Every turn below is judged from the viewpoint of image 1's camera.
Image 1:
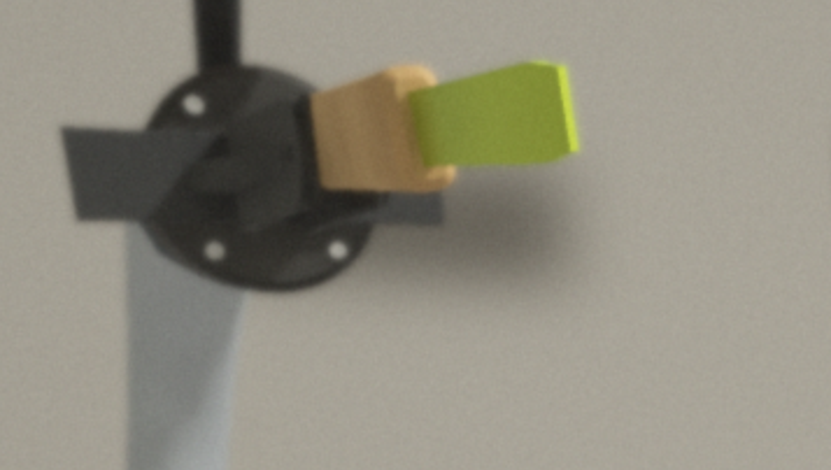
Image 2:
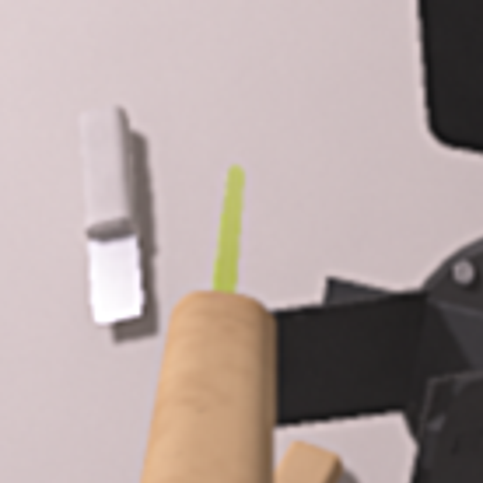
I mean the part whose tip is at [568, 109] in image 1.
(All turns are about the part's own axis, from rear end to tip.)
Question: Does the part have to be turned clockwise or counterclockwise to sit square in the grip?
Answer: clockwise
